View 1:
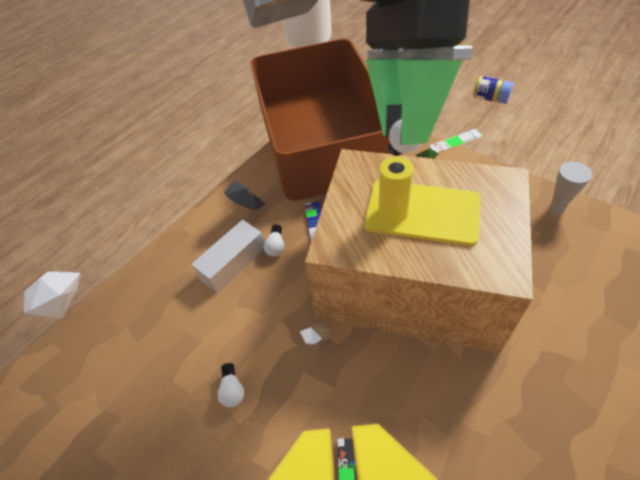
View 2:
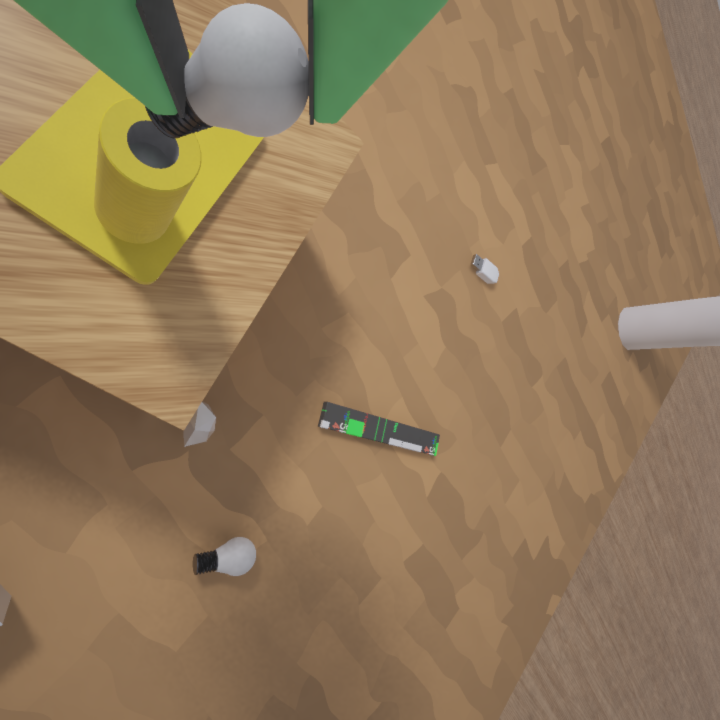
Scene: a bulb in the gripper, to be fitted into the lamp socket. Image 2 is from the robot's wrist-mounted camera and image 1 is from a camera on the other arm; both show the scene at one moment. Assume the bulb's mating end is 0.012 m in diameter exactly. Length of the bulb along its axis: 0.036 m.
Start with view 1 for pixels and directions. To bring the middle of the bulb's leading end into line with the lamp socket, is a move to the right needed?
Yes
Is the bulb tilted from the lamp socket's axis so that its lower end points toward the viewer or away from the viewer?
Away
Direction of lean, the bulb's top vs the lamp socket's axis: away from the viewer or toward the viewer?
Toward
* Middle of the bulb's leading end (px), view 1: [396, 148]
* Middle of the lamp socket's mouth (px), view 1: [396, 167]
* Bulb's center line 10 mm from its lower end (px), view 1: [399, 143]
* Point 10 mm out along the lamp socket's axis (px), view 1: [397, 157]
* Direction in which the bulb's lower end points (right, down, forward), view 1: [-0.09, 0.12, 0.99]
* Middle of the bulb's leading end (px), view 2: [164, 110]
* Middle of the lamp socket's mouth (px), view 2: [153, 144]
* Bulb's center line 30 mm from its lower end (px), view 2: [274, 68]
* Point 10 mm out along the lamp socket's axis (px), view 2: [159, 125]
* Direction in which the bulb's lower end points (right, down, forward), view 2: [-0.91, 0.03, 0.41]
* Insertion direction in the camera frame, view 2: [-0.55, 0.04, 0.83]
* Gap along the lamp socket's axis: 18.7 mm
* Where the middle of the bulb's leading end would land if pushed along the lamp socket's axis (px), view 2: [152, 149]
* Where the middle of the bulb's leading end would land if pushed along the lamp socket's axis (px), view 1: [394, 167]
